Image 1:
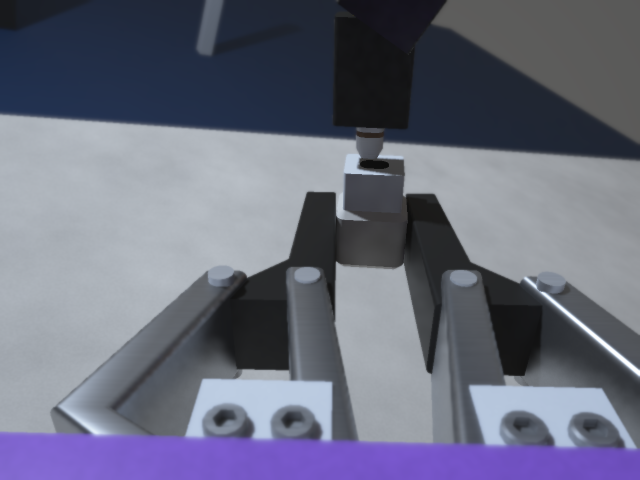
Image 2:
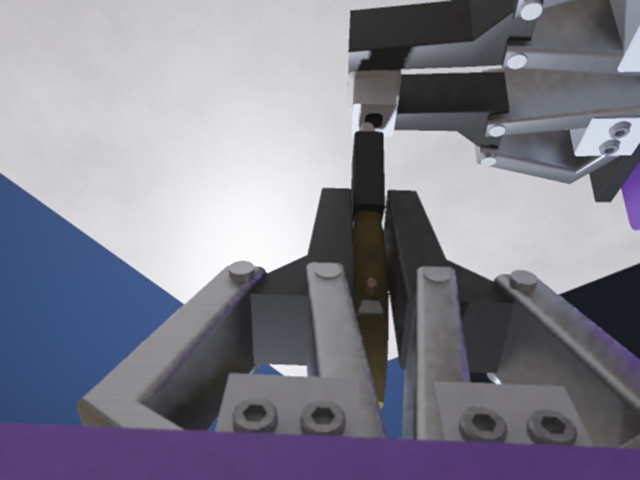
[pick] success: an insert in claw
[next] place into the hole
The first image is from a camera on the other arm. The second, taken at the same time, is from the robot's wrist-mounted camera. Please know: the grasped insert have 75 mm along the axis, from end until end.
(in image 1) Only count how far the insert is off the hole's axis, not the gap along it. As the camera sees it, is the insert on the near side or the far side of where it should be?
the far side
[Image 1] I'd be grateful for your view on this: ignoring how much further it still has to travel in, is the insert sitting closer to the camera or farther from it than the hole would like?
farther
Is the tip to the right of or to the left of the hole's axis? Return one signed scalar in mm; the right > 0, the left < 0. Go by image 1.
-1.4
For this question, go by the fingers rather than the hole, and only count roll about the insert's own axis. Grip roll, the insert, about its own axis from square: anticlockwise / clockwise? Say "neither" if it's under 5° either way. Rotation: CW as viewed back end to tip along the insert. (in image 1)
neither
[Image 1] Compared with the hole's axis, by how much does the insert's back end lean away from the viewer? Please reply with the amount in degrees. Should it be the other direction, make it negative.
-0.1
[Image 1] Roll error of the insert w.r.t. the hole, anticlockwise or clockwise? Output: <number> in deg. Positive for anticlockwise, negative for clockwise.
-1.5
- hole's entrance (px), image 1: (374, 164)
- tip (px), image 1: (368, 156)
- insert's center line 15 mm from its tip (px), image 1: (372, 90)
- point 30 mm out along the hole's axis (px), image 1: (382, 21)
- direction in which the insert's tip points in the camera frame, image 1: [0.00, 0.86, 0.51]
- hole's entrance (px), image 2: (373, 120)
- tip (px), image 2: (366, 127)
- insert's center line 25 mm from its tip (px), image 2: (367, 204)
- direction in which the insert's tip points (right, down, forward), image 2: [0.04, -0.88, 0.47]
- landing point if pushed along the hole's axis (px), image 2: (366, 124)
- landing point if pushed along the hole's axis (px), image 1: (368, 161)
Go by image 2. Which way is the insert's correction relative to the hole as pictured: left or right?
Right
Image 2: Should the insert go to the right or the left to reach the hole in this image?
The right
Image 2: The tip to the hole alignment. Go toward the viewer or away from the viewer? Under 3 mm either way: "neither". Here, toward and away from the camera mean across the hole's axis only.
neither
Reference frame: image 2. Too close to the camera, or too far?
Too far.
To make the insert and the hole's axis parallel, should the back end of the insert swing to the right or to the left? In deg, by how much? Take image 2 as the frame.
0.1° left
